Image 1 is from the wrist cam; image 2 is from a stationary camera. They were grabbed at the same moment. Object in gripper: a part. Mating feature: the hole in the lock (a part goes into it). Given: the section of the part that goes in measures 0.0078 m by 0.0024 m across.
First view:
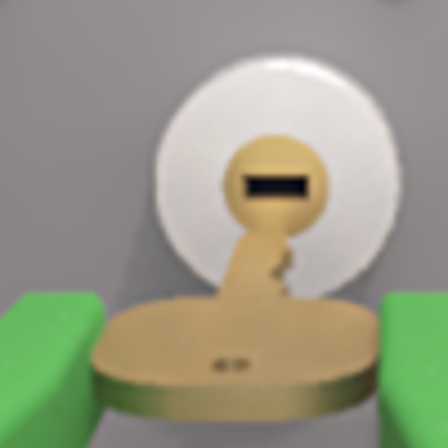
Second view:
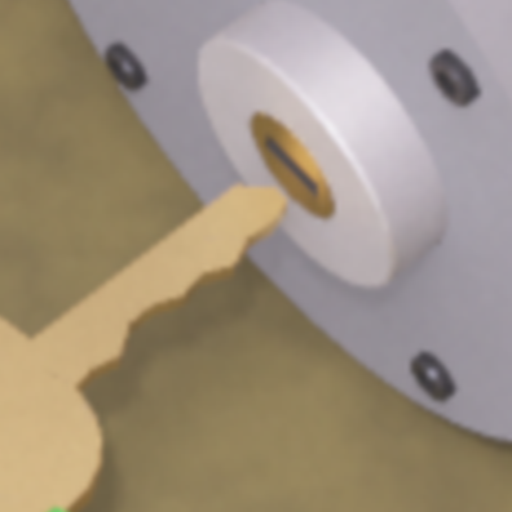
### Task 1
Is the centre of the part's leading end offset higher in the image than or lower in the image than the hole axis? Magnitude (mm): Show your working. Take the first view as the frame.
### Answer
Tip at [271, 238], hole at [276, 186]
Gap along the axis ≈ 1.2 mm
Pushed straight in, it lands at [272, 235]
Its miss has a component of 48.9 px toward the bottom of the picture
Scale that way ≈ 7.62 px/mm
Offset = 48.9 / 7.62 = 6.4 mm
=> lower, 6.4 mm
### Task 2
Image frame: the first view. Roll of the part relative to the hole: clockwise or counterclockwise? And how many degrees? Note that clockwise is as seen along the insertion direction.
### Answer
counterclockwise, 1 degree
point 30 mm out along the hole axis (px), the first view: [257, 247]
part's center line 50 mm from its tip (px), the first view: [234, 368]
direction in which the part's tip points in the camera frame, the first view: [0.00, -0.32, 0.95]
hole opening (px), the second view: [292, 165]
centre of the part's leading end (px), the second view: [280, 199]
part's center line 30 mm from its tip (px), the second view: [65, 362]
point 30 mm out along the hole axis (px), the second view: [75, 330]
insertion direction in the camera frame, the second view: [0.77, -0.58, 0.26]
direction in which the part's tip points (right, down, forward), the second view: [0.77, -0.58, 0.26]
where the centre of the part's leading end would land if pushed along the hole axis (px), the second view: [288, 192]
